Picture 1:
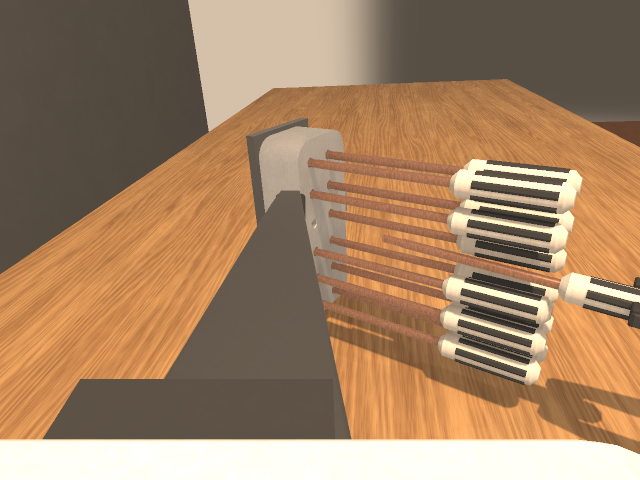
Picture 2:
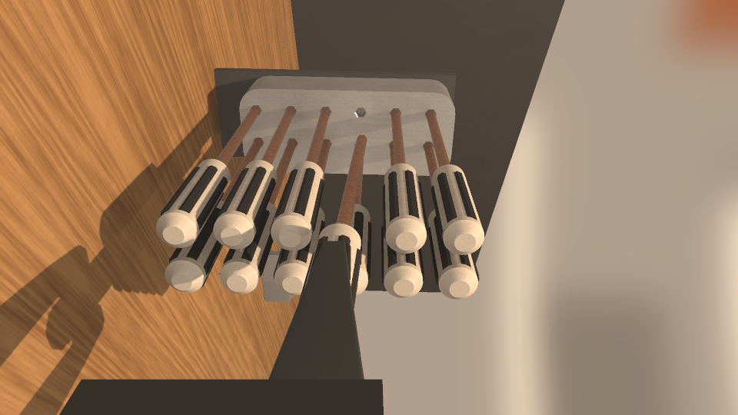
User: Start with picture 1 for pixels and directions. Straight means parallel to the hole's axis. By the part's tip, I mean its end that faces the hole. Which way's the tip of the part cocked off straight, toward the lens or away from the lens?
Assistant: Toward
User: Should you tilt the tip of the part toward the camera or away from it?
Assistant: away
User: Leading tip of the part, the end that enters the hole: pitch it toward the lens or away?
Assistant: Away
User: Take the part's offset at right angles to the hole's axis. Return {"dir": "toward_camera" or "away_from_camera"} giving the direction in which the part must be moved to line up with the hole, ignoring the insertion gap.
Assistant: {"dir": "away_from_camera"}
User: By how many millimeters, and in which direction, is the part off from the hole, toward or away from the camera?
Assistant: 3.0 mm toward the camera
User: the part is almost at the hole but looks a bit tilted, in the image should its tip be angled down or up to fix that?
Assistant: its tip should be angled down.
